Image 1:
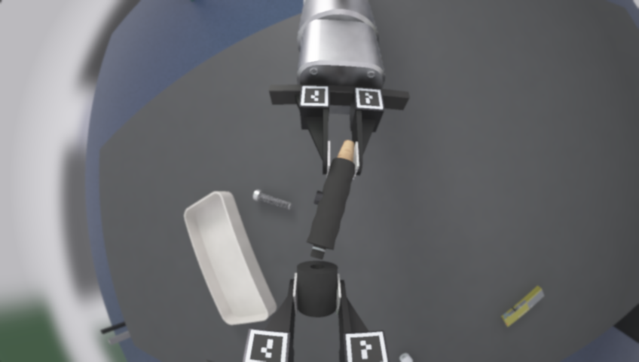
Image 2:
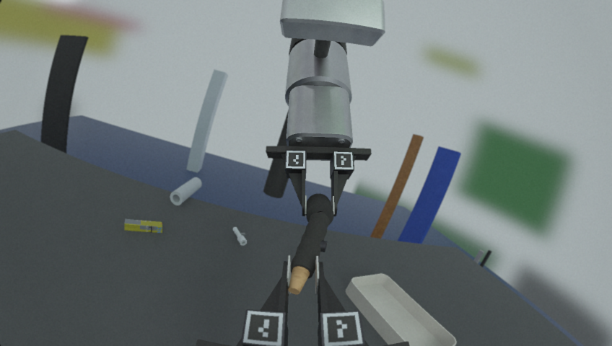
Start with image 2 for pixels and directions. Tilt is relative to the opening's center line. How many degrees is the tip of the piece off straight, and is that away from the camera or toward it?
14°, toward the camera
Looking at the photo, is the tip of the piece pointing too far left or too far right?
It's pointing too far right.
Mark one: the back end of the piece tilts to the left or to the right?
left
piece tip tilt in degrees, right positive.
19
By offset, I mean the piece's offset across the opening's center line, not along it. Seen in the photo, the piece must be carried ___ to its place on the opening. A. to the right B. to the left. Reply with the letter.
B
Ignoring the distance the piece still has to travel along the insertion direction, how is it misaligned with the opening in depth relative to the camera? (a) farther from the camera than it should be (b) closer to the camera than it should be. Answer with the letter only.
b
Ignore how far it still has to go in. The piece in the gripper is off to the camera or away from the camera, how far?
To the camera, 2.6 mm.
